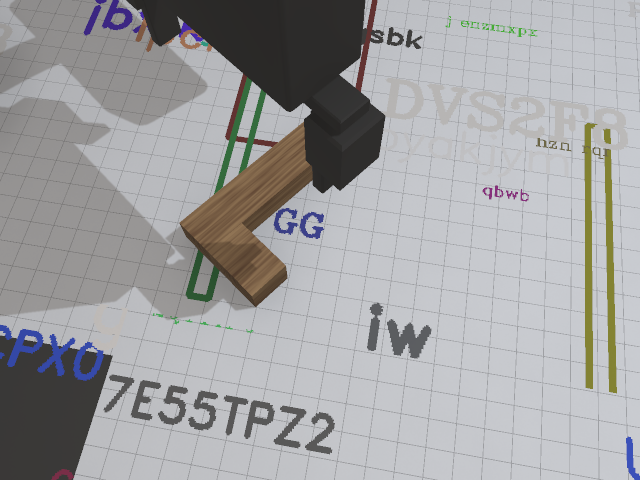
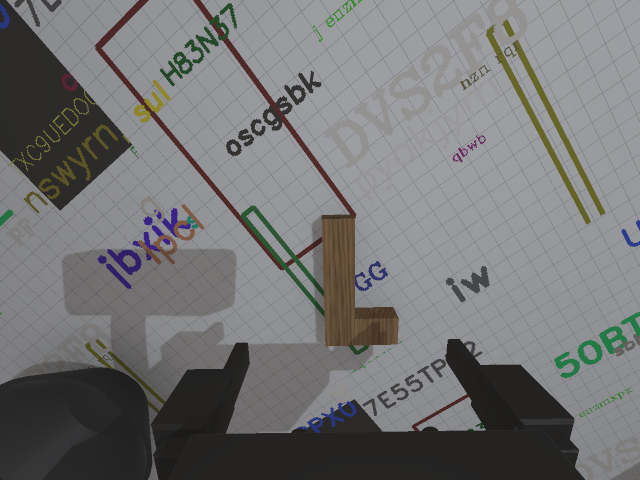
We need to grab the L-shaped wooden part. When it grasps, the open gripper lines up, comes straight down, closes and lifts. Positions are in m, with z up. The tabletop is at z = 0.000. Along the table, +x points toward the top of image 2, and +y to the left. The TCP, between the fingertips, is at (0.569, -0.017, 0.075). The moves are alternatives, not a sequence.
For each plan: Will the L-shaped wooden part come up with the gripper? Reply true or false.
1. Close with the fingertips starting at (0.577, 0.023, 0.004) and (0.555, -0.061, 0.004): true
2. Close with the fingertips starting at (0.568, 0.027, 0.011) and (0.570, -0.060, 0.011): true
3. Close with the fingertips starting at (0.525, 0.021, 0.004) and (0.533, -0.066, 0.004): true
